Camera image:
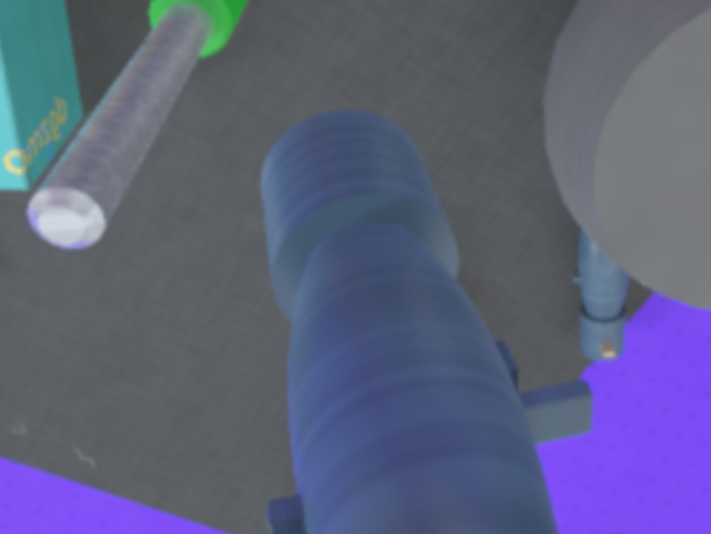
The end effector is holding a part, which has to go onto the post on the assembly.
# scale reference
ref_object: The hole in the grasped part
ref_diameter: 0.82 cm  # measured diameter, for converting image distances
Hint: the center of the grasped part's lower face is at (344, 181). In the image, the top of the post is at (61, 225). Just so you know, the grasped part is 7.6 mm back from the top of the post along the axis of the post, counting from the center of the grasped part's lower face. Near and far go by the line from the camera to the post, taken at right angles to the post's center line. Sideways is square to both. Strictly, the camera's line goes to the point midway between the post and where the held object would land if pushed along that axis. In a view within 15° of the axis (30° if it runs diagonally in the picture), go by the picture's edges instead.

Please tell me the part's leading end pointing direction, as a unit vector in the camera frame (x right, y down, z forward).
[-0.28, -0.55, 0.79]
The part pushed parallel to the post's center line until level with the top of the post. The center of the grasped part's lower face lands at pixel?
(349, 144)
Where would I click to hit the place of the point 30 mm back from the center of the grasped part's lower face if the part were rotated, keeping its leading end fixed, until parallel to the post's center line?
(311, 398)
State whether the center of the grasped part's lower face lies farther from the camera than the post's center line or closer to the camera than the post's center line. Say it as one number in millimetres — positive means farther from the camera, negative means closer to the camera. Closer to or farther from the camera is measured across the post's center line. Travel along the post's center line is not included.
-21.5
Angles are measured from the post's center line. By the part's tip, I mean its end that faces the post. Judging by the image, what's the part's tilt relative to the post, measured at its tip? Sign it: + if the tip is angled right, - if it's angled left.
-11°
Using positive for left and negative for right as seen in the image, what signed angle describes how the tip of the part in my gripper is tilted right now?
11°
